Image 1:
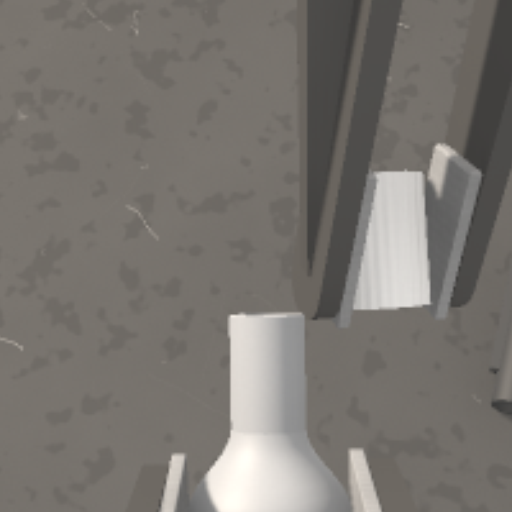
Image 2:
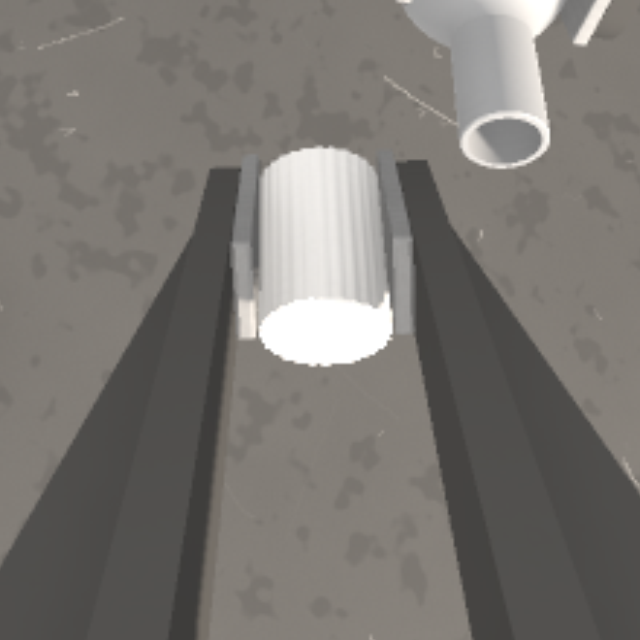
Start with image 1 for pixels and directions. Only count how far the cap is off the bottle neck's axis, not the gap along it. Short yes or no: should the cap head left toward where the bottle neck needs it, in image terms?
Yes
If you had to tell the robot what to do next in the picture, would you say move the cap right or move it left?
I'd say move it left.
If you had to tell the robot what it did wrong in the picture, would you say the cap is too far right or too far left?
I'd say it's too far right.
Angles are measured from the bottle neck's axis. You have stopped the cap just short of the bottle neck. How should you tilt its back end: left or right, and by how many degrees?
Right, 3°
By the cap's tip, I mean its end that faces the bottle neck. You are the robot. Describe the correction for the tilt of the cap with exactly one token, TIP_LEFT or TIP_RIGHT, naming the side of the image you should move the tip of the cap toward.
TIP_LEFT
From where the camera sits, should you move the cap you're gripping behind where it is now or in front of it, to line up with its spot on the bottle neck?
In front
